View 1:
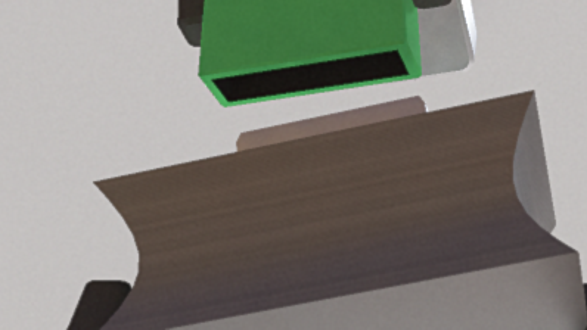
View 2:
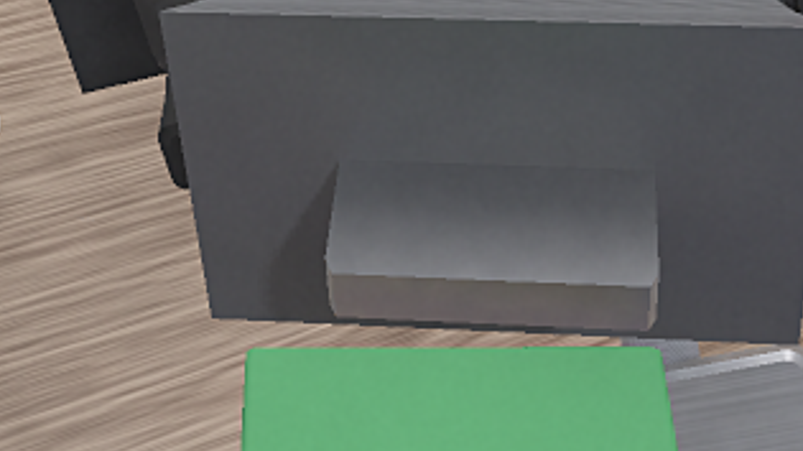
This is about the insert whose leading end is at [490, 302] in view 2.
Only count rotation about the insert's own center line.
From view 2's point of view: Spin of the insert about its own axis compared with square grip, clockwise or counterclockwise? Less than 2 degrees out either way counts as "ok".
Clockwise
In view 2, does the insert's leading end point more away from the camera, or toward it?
Toward
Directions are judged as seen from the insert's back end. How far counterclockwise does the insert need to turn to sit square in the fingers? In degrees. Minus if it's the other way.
-15
